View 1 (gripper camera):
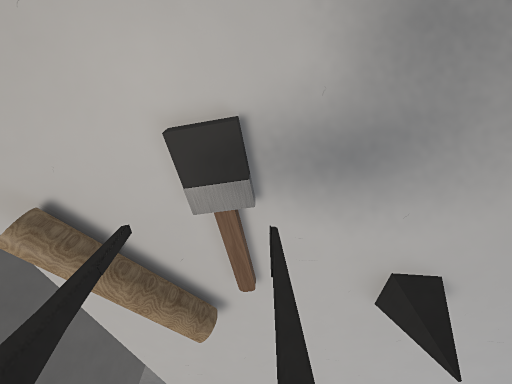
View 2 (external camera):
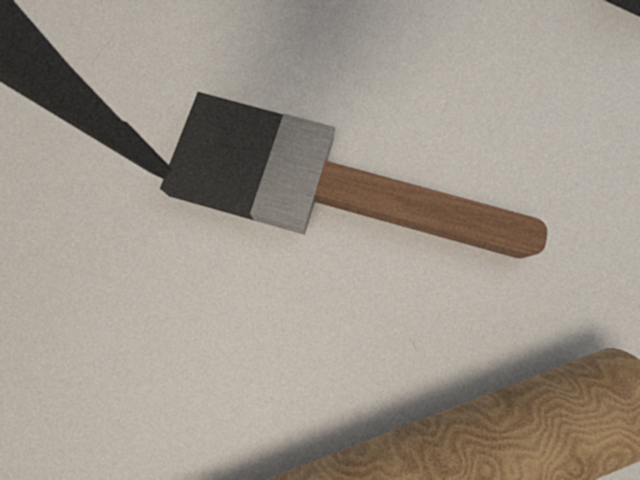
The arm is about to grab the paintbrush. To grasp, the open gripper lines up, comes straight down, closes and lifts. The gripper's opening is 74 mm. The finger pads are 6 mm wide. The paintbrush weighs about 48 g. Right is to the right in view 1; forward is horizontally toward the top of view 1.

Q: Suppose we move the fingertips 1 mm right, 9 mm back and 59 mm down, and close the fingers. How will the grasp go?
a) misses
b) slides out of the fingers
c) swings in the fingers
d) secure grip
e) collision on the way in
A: a

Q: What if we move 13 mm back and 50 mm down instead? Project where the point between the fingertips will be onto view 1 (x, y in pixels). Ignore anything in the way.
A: (216, 197)

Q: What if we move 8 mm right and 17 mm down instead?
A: (219, 209)

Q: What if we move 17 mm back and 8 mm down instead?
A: (206, 241)

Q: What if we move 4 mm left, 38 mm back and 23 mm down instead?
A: (208, 248)
